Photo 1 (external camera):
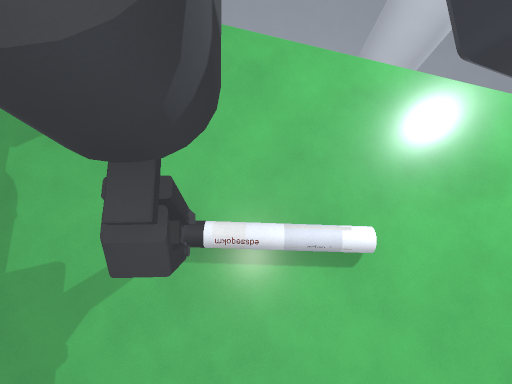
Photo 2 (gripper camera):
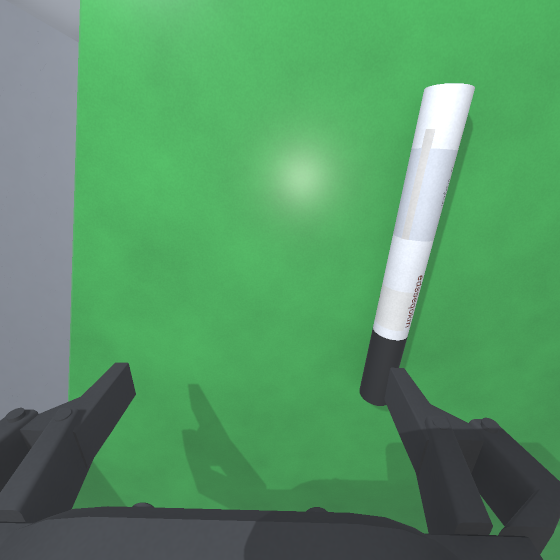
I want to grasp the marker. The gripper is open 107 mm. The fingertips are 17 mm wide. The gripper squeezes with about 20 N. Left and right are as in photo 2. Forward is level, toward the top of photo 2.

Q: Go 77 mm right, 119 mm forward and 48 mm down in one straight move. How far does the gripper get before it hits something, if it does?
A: About 106 mm
